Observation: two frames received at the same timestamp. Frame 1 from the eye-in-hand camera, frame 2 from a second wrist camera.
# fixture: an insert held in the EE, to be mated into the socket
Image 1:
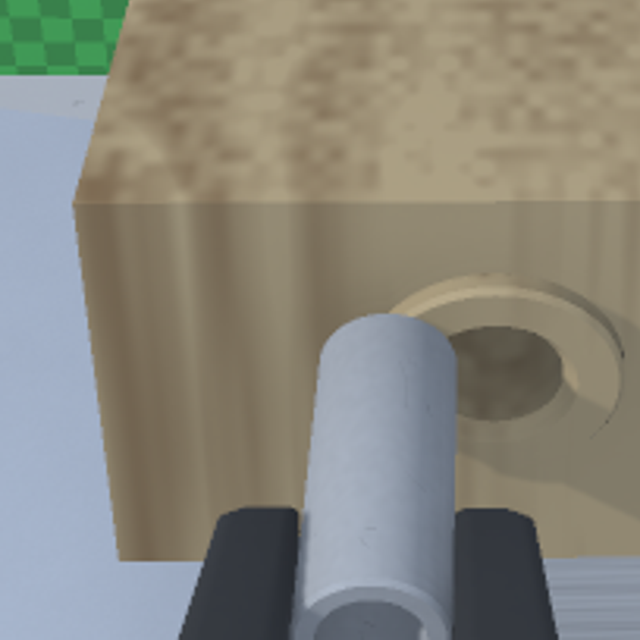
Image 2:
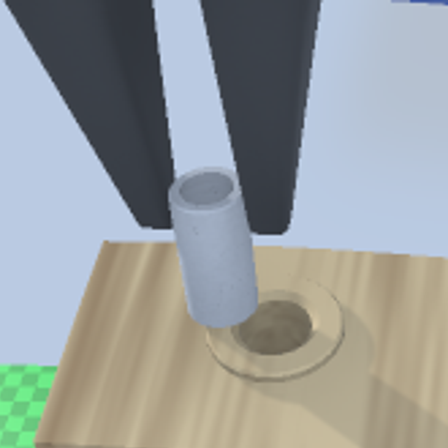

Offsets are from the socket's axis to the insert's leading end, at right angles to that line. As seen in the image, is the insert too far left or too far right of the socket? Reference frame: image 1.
Too far left
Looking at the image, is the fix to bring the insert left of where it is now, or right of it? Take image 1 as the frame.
The fix is to bring it right.
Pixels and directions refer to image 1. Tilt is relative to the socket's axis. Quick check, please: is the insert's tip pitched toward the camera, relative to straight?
No
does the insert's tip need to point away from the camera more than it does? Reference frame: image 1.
no
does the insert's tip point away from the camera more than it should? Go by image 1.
yes
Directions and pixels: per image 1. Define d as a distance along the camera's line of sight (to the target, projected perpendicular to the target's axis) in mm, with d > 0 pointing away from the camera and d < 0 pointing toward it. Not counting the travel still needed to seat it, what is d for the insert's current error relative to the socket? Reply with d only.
-2.4
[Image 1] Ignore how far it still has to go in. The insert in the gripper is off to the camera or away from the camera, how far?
To the camera, 2.4 mm.
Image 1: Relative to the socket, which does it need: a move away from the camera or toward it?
away
